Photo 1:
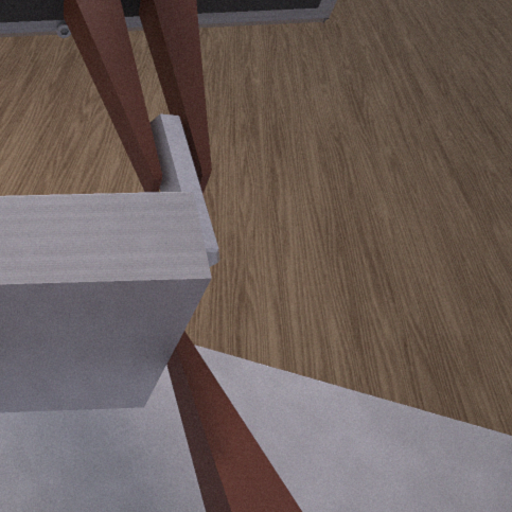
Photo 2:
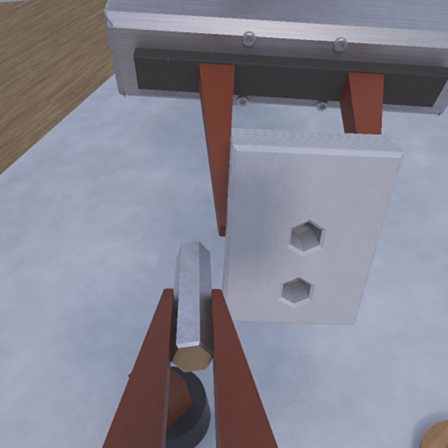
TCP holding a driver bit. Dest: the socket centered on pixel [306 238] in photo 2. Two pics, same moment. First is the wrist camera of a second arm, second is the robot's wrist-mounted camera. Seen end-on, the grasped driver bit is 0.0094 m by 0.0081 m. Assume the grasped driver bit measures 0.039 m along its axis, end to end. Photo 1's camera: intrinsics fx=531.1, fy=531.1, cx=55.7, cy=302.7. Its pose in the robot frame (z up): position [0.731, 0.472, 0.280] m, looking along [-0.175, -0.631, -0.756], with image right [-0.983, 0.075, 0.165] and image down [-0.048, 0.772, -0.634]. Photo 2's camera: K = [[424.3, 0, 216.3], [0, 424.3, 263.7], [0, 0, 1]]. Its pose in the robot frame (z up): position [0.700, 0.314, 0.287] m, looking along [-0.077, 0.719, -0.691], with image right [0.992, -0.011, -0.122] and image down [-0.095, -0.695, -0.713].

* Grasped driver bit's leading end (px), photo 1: [199, 262]
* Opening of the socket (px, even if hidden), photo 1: [44, 278]
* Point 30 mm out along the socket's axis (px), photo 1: [40, 159]
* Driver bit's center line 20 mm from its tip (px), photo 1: [178, 186]
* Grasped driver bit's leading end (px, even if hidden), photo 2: [193, 253]
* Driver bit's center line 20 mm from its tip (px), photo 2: [192, 299]
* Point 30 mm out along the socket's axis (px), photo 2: [328, 306]
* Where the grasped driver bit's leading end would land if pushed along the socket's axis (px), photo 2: [194, 244]
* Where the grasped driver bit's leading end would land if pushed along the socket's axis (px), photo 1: [203, 282]
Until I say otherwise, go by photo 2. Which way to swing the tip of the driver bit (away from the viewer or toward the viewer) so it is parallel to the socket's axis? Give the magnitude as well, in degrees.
1 degree away
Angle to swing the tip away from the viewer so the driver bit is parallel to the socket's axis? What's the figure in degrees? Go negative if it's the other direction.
1
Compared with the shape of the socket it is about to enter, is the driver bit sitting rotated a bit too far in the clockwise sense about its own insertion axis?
Yes
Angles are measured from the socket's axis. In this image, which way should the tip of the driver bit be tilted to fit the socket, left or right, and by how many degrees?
Right, 3 degrees
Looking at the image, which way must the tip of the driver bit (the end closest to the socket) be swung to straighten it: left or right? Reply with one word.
right
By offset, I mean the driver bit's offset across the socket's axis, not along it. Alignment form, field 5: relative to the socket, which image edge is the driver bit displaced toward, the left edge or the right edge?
Left edge
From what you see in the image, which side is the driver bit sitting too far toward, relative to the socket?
The left
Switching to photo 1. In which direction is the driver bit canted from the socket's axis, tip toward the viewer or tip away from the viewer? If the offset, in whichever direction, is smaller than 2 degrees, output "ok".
ok
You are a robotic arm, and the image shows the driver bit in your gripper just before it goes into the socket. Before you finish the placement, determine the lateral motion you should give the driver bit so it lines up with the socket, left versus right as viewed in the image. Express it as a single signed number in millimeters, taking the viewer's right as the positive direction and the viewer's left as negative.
-30 mm
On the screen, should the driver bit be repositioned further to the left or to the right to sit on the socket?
It should be repositioned further to the left.
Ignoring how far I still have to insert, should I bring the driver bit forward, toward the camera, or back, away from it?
I should bring it forward.
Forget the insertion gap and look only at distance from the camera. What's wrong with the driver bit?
Too far from the camera.
